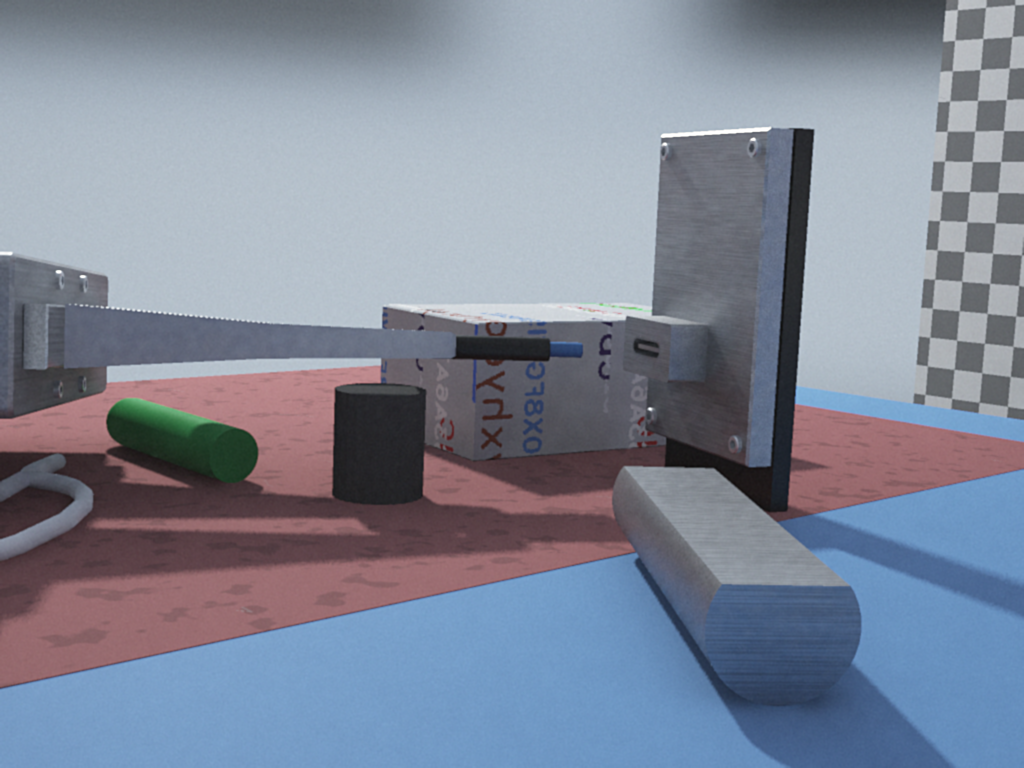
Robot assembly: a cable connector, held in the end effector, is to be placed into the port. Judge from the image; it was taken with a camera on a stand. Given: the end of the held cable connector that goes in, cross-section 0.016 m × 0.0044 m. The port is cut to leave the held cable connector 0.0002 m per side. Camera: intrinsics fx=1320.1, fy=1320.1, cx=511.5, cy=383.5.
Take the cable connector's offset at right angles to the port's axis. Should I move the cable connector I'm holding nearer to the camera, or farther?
I should move it nearer.
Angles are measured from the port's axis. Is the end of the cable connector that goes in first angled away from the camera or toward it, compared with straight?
toward
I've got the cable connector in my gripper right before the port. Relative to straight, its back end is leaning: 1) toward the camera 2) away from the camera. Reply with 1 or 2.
2
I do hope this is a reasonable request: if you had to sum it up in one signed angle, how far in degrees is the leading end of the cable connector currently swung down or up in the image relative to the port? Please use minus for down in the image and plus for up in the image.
-2°
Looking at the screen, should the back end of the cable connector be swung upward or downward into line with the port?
downward
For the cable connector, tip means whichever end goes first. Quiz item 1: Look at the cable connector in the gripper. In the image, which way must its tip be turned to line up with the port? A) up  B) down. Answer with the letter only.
A
